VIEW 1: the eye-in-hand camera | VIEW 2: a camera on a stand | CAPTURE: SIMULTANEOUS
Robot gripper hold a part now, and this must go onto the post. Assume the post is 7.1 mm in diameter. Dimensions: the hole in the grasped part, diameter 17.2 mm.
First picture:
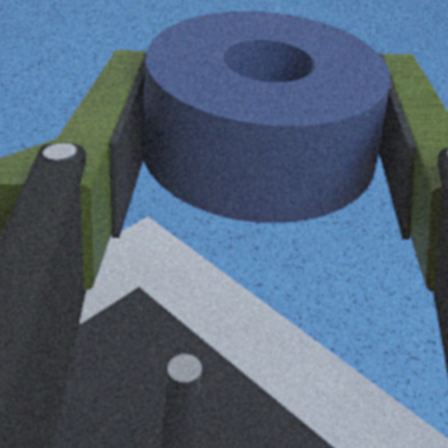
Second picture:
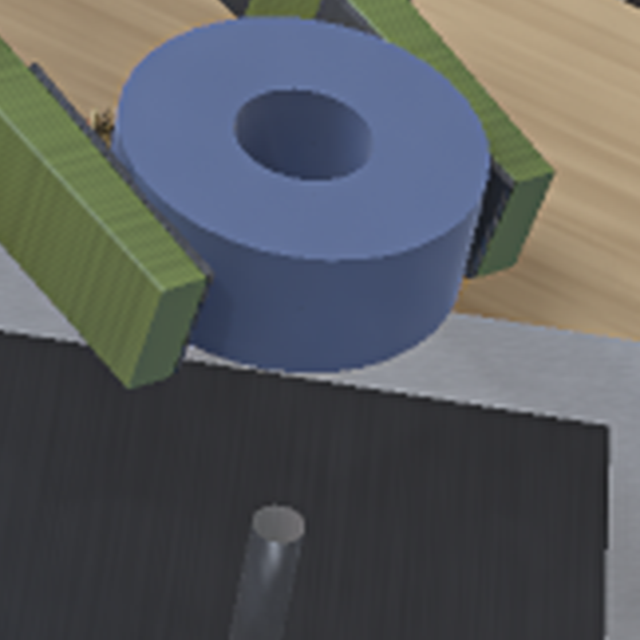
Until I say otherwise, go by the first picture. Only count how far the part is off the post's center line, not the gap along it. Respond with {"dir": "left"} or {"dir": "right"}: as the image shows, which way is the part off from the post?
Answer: {"dir": "right"}
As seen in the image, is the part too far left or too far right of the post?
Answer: Too far right
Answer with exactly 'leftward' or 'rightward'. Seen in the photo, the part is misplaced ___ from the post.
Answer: rightward
